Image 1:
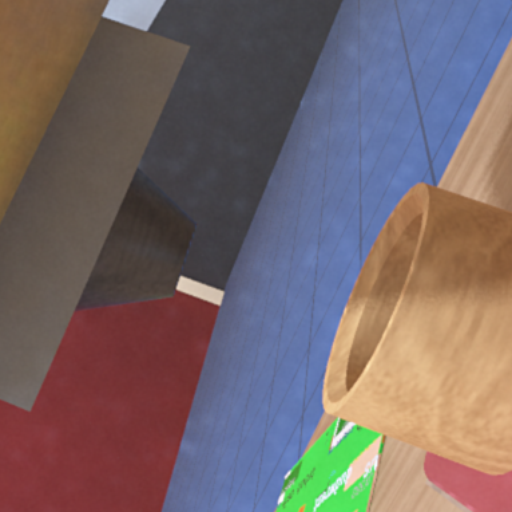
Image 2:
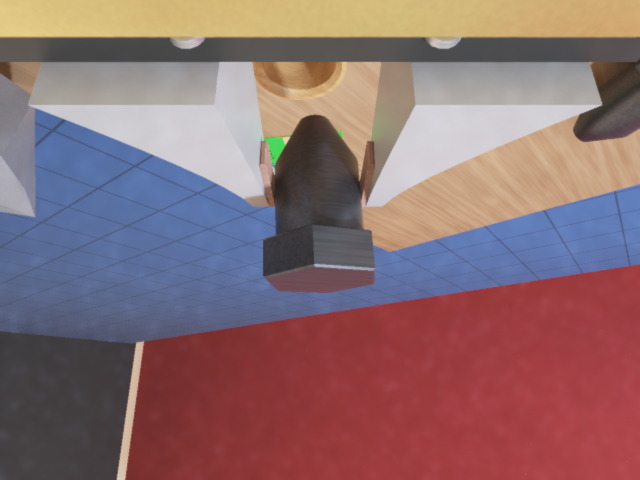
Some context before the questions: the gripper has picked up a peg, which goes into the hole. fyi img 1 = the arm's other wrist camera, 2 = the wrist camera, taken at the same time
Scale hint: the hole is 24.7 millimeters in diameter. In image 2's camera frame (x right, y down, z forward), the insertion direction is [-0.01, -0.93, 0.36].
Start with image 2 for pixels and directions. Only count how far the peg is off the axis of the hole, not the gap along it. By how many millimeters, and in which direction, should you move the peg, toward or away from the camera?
2.3 mm away from the camera

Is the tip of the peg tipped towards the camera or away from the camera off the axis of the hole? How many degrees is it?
2 degrees towards

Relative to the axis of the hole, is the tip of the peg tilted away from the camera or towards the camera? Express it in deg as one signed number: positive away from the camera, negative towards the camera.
-2

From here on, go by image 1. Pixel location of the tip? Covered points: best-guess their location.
[185, 260]

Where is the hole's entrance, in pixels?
[371, 299]

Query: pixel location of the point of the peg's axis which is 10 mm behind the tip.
[110, 237]

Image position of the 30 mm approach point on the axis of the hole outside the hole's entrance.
[150, 220]

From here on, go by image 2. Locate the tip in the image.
[314, 124]

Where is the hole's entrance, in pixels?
[298, 68]

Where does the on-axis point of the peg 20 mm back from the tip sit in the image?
[317, 183]

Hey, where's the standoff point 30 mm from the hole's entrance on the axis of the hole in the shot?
[298, 145]

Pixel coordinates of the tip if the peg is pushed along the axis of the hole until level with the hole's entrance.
[313, 63]

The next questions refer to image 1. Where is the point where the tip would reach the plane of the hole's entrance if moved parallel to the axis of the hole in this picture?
[367, 326]

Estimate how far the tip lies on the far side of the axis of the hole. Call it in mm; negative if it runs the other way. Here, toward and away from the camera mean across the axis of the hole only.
-4.2

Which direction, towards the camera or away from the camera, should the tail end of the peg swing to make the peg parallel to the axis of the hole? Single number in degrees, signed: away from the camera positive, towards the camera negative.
-1
